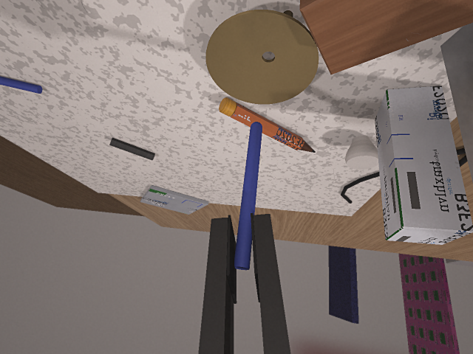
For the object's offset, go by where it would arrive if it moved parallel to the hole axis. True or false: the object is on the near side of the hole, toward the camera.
False
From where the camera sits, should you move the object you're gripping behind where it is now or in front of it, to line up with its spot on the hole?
In front
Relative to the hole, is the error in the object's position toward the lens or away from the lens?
Away from the lens
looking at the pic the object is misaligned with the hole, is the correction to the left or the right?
to the right
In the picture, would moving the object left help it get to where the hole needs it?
No
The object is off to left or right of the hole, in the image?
Left
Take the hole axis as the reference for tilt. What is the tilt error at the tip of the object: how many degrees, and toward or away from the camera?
6° away from the camera
